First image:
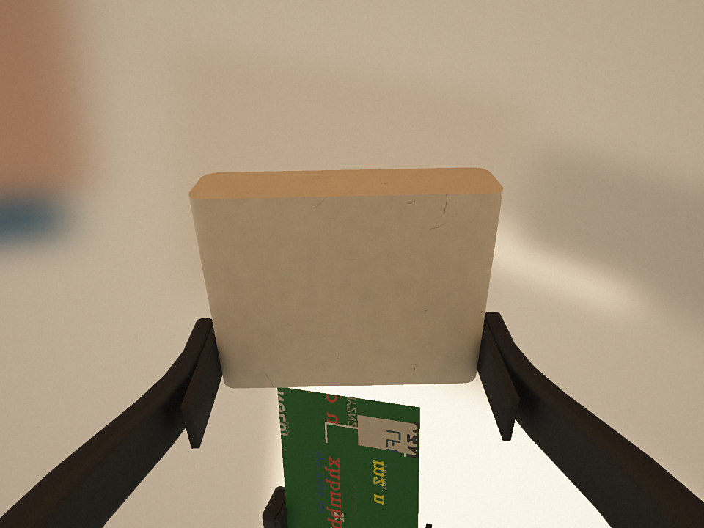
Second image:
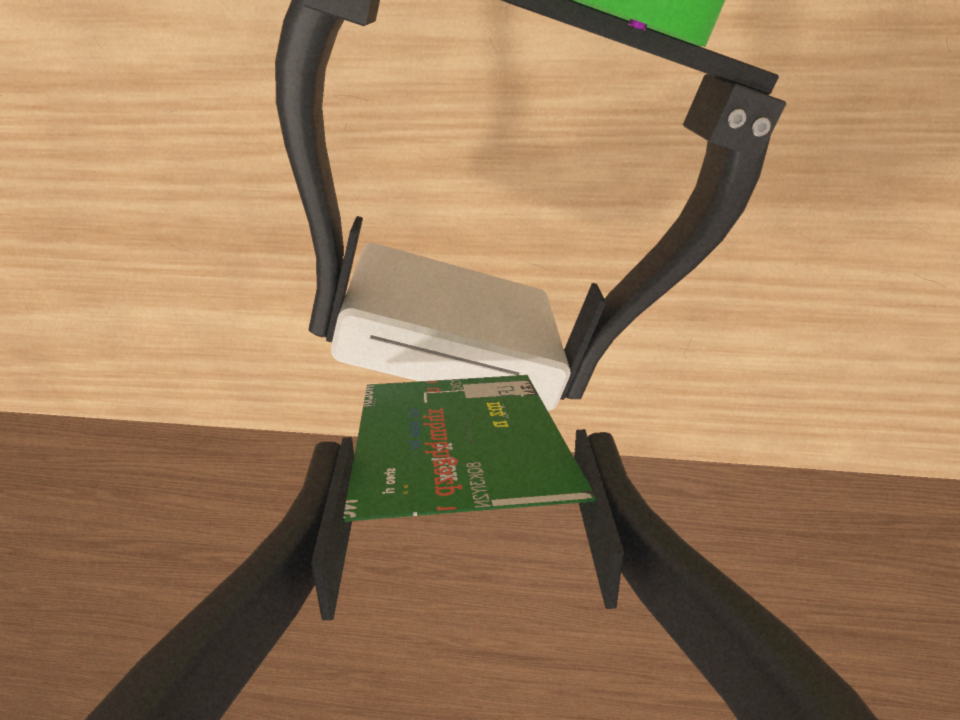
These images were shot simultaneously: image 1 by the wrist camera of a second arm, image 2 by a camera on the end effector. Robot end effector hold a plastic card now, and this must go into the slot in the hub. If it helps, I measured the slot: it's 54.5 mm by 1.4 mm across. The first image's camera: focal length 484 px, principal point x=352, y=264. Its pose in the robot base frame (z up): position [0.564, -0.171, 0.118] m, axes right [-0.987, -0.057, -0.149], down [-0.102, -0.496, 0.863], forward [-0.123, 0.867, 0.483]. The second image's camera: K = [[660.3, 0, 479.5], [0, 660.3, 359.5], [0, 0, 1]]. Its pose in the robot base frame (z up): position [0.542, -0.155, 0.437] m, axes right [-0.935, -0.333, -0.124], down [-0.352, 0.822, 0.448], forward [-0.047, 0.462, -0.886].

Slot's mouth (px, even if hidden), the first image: x=341, y=373
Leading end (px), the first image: x=345, y=396
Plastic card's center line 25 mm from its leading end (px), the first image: x=347, y=455
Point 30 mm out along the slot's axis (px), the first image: x=343, y=434
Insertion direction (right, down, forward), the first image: [-0.01, -0.87, -0.49]
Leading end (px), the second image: x=448, y=380
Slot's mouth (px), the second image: x=446, y=356
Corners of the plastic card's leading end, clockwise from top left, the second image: x=371, y=384, x=523, y=374, x=523, y=377, x=371, y=386
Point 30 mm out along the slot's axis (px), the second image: x=445, y=402
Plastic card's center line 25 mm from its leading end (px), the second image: x=453, y=407
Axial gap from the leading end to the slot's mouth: 12.7 mm
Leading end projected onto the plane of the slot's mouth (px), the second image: x=448, y=361
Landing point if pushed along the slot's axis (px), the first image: x=345, y=369
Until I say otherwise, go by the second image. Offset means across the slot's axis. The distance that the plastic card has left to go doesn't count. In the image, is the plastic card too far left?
No
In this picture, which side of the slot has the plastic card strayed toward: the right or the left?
It has strayed toward the right.
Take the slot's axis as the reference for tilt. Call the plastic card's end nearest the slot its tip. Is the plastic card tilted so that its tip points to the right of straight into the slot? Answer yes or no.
no
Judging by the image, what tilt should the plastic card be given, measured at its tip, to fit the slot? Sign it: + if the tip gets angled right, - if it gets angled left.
3.7°
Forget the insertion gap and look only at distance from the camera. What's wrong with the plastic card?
Too far from the camera.
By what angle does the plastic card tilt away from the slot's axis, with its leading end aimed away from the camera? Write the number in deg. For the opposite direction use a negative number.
+12.6
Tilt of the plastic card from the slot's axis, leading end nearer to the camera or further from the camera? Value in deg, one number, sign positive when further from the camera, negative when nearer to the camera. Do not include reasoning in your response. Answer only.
+12.6
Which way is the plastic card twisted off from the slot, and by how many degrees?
Counterclockwise, 18.0°
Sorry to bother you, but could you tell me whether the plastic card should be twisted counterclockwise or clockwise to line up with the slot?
Clockwise
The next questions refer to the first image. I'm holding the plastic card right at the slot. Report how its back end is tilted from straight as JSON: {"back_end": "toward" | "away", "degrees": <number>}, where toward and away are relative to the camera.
{"back_end": "toward", "degrees": 13.1}
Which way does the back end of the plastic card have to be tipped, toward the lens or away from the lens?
Away from the lens
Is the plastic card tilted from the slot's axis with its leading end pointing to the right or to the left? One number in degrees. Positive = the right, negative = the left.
-0.1
